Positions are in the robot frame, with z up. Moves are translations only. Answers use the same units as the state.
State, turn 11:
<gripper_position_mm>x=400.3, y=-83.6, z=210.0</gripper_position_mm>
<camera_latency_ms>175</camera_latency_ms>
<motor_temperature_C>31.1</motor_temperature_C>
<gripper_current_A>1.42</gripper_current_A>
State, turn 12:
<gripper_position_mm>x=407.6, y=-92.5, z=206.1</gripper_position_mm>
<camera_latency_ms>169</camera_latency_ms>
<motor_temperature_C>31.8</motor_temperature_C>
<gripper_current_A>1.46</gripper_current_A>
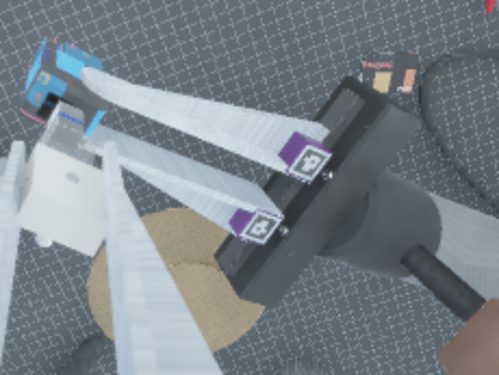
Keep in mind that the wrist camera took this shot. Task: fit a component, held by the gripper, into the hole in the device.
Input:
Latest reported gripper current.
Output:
1.46 A
